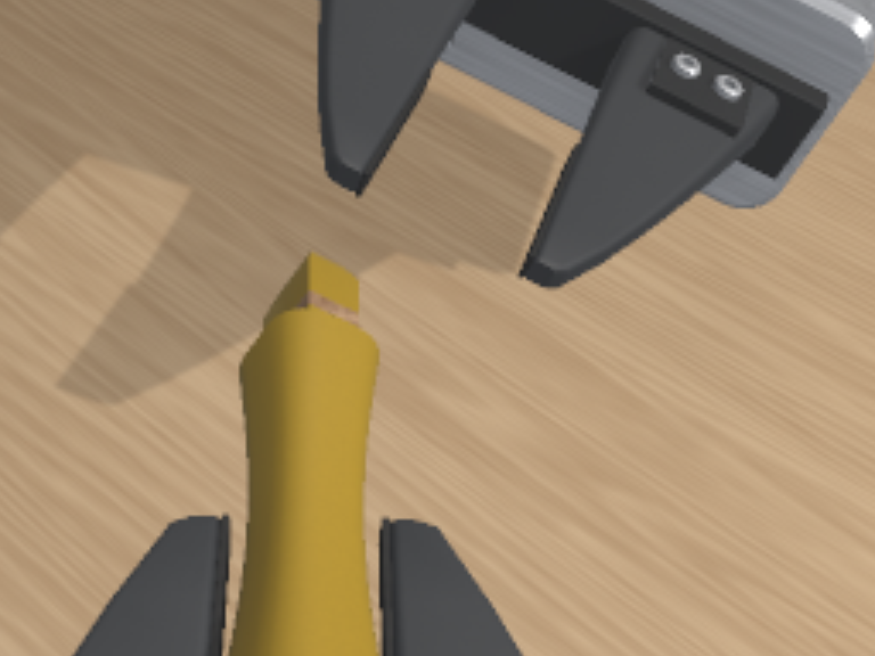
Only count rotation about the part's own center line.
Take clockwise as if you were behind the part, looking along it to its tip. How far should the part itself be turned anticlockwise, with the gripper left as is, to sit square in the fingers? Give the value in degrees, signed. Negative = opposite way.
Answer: 29
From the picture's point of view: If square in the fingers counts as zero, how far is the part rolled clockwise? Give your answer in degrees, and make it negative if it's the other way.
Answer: 29
